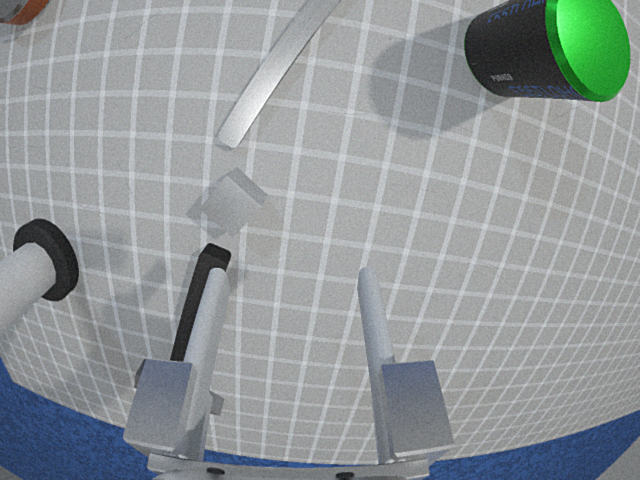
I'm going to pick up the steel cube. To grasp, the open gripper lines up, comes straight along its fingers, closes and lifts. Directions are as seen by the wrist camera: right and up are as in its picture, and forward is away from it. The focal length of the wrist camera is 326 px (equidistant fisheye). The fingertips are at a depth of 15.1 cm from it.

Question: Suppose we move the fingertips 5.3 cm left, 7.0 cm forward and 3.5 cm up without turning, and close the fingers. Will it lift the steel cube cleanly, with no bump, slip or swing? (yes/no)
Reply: no
